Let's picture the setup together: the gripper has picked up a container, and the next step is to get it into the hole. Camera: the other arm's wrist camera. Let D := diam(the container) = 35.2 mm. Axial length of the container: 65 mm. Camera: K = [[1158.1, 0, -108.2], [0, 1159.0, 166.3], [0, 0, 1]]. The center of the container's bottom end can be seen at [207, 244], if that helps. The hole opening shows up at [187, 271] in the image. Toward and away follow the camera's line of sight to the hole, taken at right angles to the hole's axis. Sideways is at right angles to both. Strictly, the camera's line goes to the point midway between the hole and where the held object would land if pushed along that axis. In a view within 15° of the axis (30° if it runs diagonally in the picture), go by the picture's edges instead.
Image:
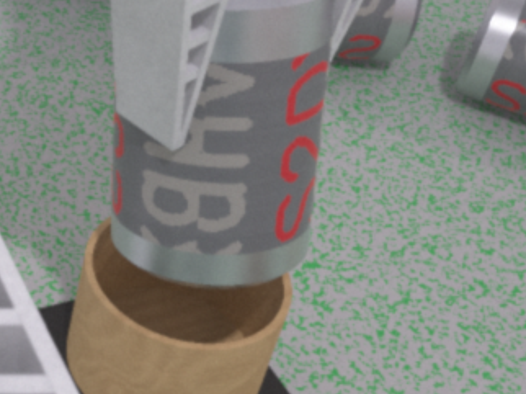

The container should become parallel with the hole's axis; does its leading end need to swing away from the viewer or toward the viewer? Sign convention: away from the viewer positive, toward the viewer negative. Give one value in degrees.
12.2
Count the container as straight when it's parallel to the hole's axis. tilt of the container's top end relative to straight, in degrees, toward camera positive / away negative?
-12.2°
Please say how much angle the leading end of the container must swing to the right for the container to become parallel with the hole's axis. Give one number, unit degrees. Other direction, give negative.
-10.5
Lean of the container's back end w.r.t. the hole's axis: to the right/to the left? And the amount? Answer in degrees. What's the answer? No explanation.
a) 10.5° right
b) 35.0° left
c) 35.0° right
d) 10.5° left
d
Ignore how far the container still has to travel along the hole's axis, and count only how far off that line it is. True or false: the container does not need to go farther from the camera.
False
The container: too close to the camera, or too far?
Too close
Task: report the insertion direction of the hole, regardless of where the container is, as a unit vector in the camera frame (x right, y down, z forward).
[-0.04, 0.76, 0.65]
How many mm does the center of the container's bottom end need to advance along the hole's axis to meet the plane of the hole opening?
9 mm
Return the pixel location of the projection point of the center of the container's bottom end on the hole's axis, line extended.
[196, 237]
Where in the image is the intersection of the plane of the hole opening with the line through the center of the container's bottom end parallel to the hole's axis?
[197, 277]
